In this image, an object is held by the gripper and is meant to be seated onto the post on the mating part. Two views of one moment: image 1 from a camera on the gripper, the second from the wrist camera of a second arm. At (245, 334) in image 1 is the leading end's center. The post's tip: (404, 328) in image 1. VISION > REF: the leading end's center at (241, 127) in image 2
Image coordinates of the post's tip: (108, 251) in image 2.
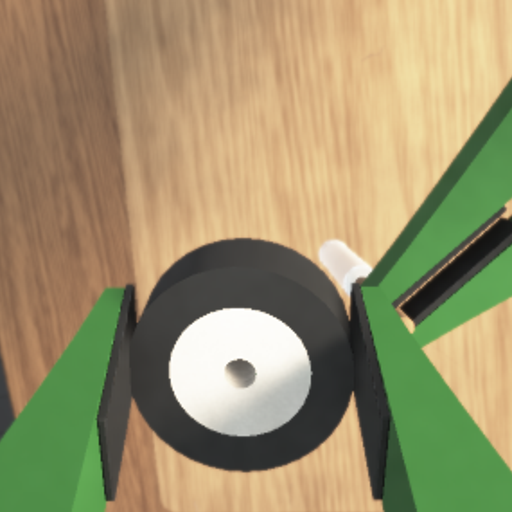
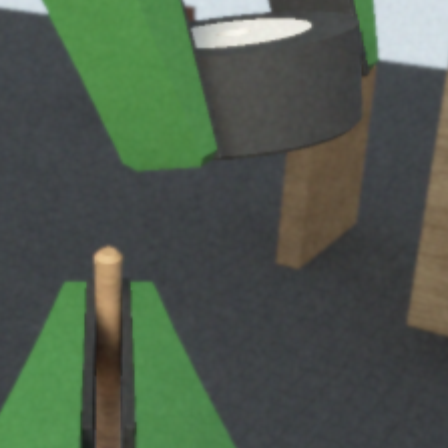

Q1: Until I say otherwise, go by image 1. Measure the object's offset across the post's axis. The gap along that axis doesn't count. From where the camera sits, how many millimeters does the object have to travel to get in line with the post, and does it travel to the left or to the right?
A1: 31.1 mm, to the right

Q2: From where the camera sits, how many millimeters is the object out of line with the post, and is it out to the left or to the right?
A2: 31.1 mm, to the left
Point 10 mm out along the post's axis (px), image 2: (108, 193)
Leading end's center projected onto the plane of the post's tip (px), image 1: (245, 325)

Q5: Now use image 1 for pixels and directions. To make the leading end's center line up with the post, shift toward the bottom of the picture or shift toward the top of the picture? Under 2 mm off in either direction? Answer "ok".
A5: ok

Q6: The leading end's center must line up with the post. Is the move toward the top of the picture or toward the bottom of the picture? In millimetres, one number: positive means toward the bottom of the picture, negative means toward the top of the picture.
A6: 0.6
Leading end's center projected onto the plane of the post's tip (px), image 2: (237, 178)
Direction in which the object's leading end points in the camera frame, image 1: [0.08, -0.33, 0.94]
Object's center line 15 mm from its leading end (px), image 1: (240, 372)

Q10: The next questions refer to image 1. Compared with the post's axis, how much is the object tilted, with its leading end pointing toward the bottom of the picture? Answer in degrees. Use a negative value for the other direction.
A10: -14

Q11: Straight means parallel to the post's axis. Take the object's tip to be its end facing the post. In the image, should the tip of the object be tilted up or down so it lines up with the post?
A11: down
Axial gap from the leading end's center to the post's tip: 9.6 mm

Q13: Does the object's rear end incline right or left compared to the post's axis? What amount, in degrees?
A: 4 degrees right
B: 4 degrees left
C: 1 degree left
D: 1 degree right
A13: B
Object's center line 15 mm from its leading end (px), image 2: (234, 35)
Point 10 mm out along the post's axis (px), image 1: (414, 338)
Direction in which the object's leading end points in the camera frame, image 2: [0.13, 0.93, 0.36]
